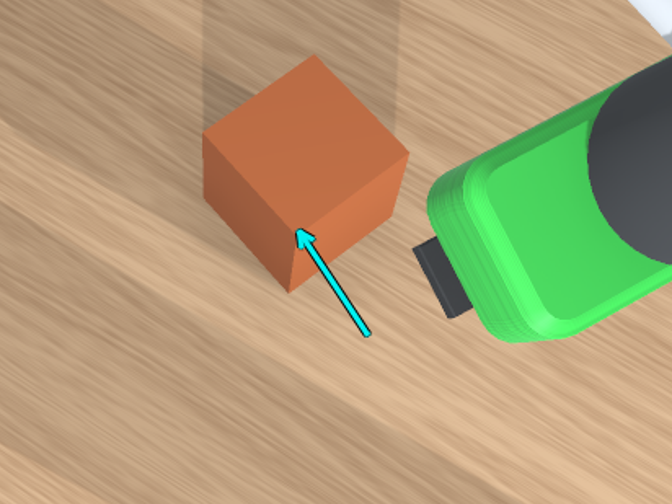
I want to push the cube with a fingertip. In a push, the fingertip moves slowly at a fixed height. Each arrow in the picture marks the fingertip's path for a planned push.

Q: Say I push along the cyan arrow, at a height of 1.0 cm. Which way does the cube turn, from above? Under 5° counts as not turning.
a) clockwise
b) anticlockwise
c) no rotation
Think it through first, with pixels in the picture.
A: The push goes from (367, 334) to (299, 232).
In the picture, it goes mostly up.
The center of mass is at (301, 176). Projected to the push's height, it's at (298, 197).
The push's line passes left of the center of mass.
Pushing up, left of the center of mass, turns it clockwise.
Answer: a
